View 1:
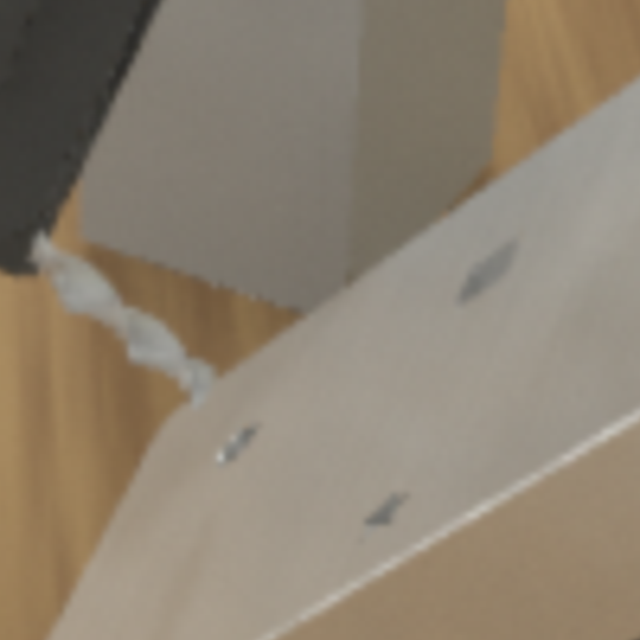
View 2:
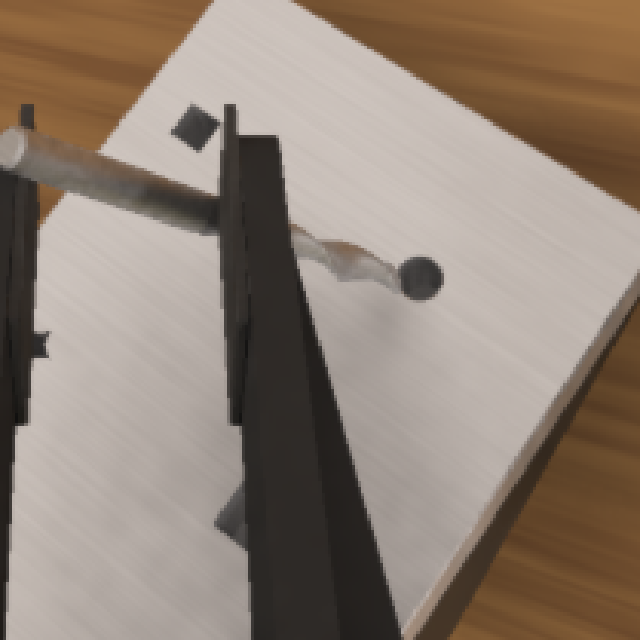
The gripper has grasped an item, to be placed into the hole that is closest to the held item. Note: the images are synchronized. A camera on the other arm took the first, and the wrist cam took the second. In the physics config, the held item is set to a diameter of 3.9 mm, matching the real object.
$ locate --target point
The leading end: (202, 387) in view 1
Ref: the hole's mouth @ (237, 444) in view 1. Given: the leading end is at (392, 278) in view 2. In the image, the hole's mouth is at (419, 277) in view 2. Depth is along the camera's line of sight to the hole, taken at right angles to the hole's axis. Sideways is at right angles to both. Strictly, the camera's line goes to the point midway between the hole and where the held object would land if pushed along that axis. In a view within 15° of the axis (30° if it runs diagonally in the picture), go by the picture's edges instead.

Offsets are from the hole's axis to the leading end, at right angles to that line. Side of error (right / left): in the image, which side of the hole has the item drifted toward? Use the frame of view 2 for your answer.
Left
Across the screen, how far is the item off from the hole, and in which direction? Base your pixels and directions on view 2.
2.6 mm to the left
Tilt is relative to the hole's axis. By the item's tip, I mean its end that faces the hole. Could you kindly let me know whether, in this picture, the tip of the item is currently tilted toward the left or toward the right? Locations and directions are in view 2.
The tip is tilted toward the right.
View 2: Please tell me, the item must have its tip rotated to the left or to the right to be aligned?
To the left.
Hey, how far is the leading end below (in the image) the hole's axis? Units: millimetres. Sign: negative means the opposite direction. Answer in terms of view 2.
1.5
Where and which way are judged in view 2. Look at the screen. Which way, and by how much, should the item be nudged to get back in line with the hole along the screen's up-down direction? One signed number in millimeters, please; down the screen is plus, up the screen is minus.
-1.5 mm
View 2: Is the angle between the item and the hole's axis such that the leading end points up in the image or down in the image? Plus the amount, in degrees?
Down, 2°
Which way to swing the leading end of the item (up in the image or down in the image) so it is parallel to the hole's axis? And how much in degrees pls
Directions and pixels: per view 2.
Up, 2°
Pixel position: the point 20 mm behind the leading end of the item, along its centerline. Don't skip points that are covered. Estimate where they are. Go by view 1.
(70, 281)
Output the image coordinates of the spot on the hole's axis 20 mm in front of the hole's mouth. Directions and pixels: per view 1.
(69, 285)
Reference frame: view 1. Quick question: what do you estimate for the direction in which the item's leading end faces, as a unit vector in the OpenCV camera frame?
[0.57, 0.31, 0.76]
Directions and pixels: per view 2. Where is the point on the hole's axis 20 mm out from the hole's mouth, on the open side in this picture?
(409, 223)
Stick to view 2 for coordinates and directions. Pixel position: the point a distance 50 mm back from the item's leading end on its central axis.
(15, 148)
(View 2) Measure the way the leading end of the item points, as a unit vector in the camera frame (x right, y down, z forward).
[0.73, 0.33, 0.60]
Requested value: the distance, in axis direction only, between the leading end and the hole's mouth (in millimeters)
6.3 mm
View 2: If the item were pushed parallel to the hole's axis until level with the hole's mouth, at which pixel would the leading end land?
(396, 293)
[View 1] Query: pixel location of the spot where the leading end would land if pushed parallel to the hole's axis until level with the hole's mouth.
(254, 437)
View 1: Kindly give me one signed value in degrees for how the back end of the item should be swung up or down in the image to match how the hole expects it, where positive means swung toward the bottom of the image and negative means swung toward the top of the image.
-3°
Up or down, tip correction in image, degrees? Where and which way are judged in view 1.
Down 3°
